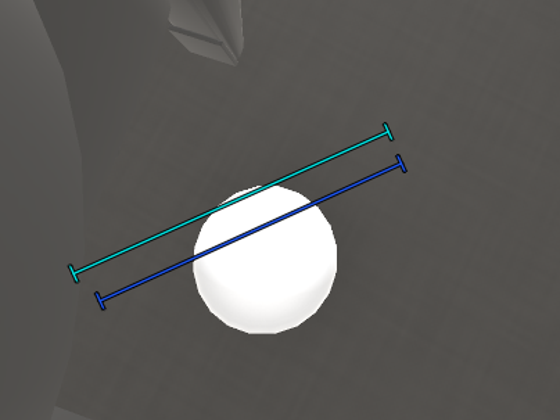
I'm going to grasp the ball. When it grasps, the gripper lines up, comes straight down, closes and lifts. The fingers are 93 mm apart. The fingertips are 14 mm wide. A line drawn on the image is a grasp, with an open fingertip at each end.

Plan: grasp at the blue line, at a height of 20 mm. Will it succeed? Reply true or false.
true
